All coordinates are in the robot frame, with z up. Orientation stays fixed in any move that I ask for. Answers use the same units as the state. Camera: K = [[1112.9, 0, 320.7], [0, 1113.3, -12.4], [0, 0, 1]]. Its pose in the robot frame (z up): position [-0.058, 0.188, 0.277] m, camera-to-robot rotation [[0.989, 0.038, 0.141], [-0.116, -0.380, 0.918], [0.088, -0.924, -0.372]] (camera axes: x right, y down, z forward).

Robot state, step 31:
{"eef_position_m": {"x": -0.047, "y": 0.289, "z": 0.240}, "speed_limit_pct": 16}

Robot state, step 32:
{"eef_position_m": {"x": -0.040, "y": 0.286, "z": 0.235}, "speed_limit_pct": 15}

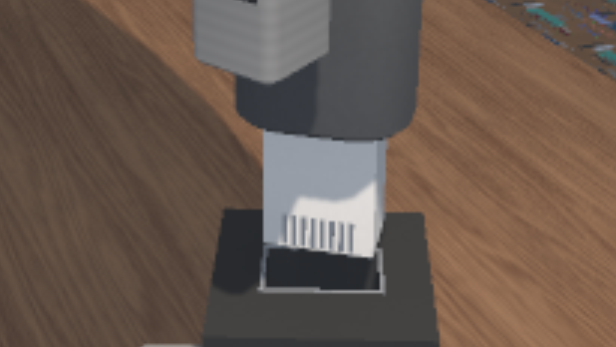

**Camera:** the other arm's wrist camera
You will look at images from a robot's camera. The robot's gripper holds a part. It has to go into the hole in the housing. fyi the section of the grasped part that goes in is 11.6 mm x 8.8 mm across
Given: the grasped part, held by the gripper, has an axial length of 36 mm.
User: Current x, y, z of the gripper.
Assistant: {"x": -0.040, "y": 0.286, "z": 0.235}
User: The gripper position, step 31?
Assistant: {"x": -0.047, "y": 0.289, "z": 0.240}
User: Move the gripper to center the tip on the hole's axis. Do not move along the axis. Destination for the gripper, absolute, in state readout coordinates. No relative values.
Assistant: {"x": -0.040, "y": 0.286, "z": 0.235}
